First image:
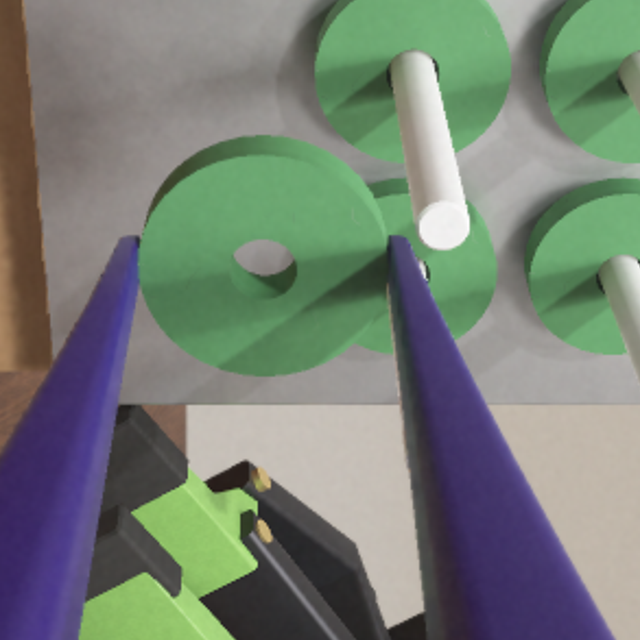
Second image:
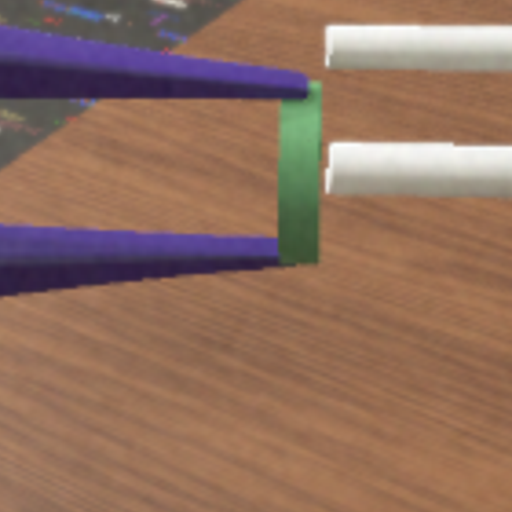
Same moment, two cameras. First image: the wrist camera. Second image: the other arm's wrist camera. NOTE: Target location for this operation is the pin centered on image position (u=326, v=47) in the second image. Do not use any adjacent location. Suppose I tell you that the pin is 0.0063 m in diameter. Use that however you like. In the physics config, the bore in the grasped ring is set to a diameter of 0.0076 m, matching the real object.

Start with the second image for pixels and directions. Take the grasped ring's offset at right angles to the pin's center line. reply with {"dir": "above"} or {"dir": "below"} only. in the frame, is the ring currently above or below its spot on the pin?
{"dir": "below"}
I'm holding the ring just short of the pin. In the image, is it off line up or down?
down
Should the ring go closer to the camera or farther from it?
Closer
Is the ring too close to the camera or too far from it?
Too far
